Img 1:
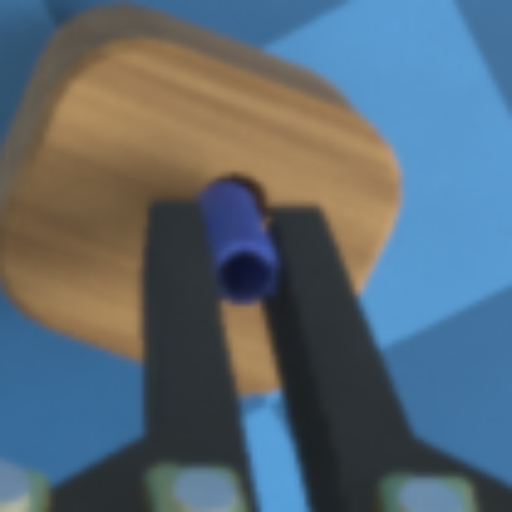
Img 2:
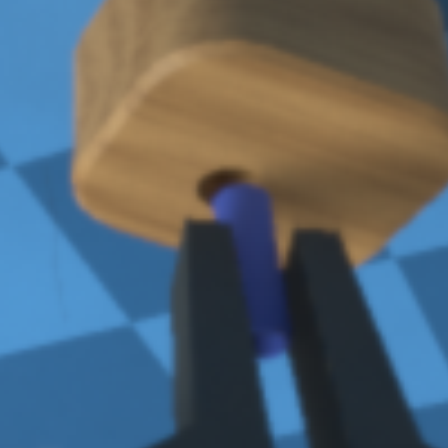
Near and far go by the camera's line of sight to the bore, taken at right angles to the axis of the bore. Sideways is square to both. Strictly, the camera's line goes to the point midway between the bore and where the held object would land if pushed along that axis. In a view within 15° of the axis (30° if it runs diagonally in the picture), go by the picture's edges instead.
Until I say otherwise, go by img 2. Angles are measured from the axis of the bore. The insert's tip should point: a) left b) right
b

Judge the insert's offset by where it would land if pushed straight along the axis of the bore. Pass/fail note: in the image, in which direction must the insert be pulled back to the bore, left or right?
Left
